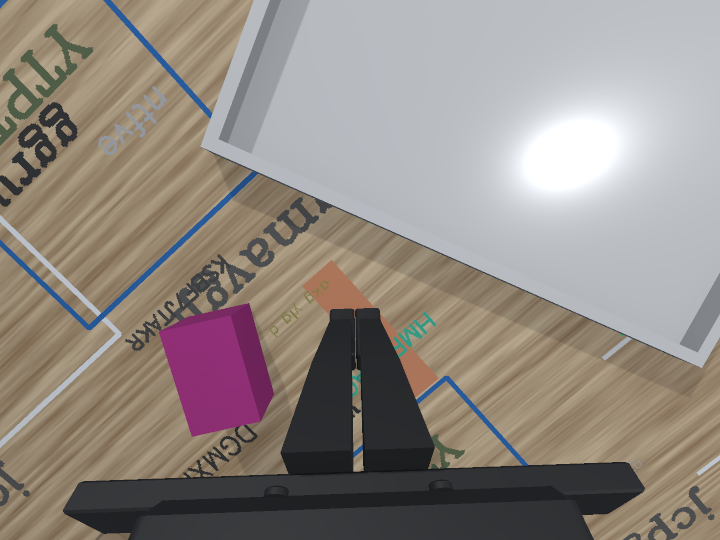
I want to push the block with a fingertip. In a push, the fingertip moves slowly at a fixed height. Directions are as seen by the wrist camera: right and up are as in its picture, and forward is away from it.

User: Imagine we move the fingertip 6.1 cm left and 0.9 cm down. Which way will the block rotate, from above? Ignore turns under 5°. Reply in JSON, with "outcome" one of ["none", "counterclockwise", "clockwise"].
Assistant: {"outcome": "counterclockwise"}

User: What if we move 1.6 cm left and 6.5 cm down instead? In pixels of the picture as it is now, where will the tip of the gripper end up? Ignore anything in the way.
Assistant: [312, 483]
